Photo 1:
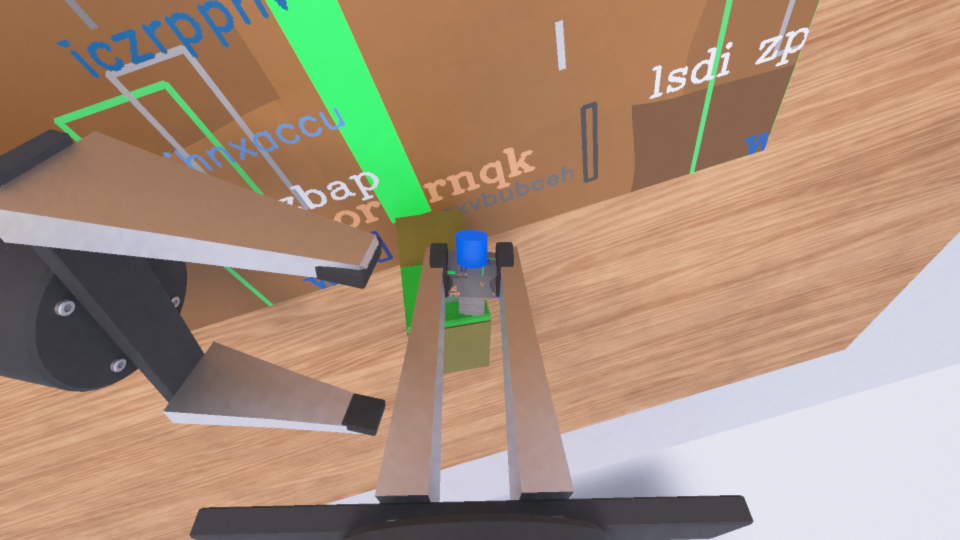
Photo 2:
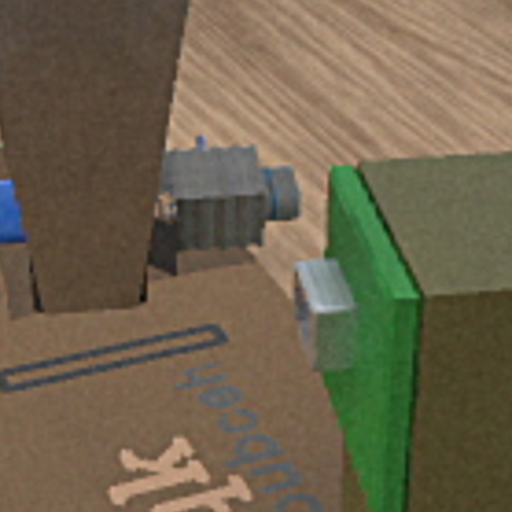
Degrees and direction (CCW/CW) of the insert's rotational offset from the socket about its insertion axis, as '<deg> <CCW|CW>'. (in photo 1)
15 CW
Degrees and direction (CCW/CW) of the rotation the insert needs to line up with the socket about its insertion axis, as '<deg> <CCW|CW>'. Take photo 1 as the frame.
15 CCW
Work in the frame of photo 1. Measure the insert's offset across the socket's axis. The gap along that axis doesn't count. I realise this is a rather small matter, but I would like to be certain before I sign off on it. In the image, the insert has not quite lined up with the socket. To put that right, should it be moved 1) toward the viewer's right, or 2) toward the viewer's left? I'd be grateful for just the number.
2
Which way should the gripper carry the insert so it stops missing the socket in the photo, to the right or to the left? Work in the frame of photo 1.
It should carry it to the left.
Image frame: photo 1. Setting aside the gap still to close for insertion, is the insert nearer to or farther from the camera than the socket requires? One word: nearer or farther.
nearer
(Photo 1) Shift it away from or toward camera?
Away
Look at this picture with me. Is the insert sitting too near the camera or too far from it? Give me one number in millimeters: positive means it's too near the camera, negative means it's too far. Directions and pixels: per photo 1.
+15.4 mm
